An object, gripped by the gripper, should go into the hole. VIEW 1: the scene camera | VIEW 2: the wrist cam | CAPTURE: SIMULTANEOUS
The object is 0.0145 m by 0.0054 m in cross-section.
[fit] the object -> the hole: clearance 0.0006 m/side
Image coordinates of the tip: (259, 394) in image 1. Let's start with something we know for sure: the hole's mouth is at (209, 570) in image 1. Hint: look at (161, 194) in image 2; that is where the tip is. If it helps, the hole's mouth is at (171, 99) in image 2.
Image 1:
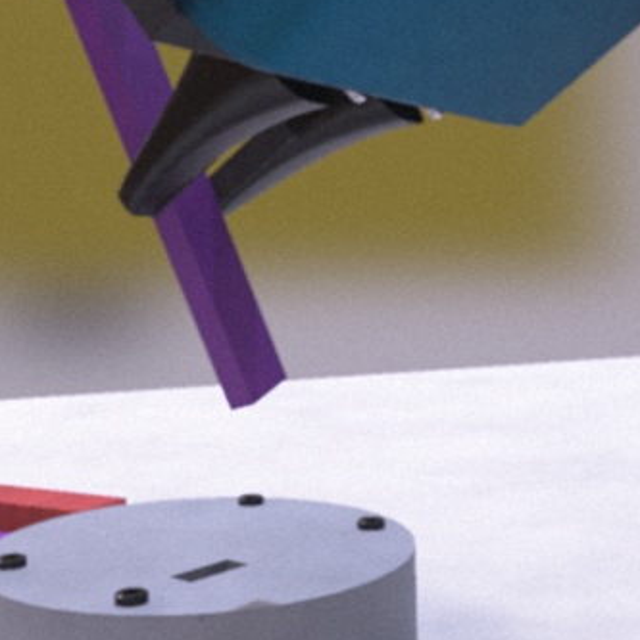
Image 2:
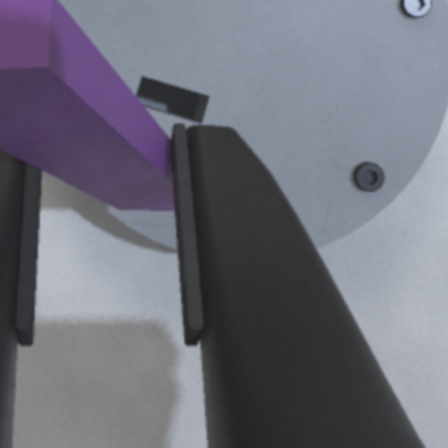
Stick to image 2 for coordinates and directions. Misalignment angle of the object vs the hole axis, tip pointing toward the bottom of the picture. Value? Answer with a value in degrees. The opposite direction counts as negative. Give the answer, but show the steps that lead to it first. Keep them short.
Tip at (161, 194)
50 mm back along its center line: (88, 138)
If it were straight, that would be at (186, 265)
The difference has a component of 121.9 px toward the top of the picture
At about 9.07 px/mm, that's 121.9 / 9.07 = 13.4 mm
Its back end leans asin(13.4 / 50) = 16° that way, so its tip points toward the bottom of the picture
Answer: 16
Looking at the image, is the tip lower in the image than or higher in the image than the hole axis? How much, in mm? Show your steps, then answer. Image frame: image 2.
Tip at (161, 194), hole at (171, 99)
Gap along the axis ≈ 37.2 mm
Pushed straight in, it lands at (151, 168)
Its miss has a component of 69.0 px toward the bottom of the picture
Scale that way ≈ 4.58 px/mm
Offset = 69.0 / 4.58 = 15.1 mm
Answer: Lower, 15.1 mm
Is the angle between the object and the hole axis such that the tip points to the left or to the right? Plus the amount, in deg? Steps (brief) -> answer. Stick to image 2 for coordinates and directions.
Tip at (161, 194)
50 mm back along its center line: (88, 138)
If it were straight, that would be at (186, 265)
The difference has a component of 97.4 px to the left
At about 8.95 px/mm, that's 97.4 / 8.95 = 10.9 mm
Its back end leans asin(10.9 / 50) = 13° that way, so its tip points to the right
Answer: Right, 13 deg
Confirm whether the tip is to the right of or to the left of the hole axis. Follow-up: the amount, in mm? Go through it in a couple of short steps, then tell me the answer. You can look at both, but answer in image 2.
Tip at (161, 194), hole at (171, 99)
Gap along the axis ≈ 37.2 mm
Pushed straight in, it lands at (151, 168)
Its miss has a component of 20.3 px to the left
Scale that way ≈ 4.55 px/mm
Offset = 20.3 / 4.55 = 4.5 mm
Answer: Left, 4.5 mm
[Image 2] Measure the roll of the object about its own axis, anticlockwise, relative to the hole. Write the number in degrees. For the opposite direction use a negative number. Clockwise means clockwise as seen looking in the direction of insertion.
17
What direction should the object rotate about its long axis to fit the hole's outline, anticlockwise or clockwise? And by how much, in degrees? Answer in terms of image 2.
Clockwise, 17 deg
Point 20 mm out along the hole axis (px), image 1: (207, 472)
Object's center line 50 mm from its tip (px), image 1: (162, 150)
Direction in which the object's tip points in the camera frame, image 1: [0.35, 0.93, 0.13]
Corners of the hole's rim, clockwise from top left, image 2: (141, 75), (210, 95), (201, 124), (133, 104)
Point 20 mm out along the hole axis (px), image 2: (178, 103)
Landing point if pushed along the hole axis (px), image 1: (264, 584)
